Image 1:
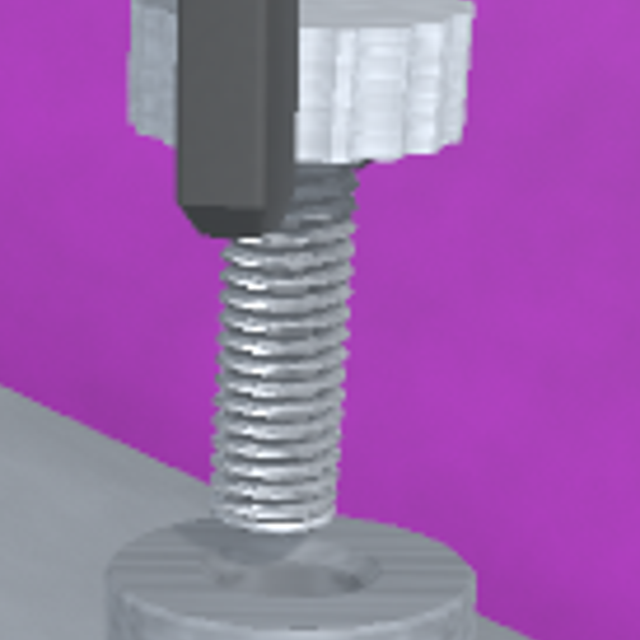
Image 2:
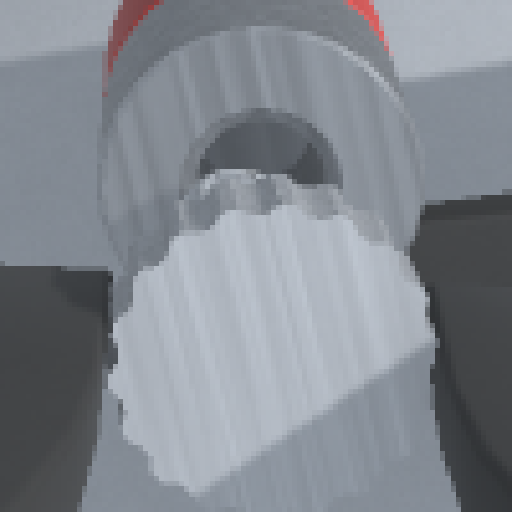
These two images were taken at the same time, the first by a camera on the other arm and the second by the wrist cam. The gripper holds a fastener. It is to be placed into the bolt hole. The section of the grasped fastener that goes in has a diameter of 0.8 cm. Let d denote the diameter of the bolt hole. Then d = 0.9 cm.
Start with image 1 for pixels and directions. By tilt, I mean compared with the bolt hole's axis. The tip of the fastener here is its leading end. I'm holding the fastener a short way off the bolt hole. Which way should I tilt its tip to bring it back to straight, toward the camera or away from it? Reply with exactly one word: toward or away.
toward
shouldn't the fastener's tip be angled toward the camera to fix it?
yes
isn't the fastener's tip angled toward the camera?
no
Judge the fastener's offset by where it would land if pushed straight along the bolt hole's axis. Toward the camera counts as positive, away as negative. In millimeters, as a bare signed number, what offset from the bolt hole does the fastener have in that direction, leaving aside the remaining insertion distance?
-2.2
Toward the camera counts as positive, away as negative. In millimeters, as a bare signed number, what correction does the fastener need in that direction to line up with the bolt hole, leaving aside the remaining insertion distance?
2.2
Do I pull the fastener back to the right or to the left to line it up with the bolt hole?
right
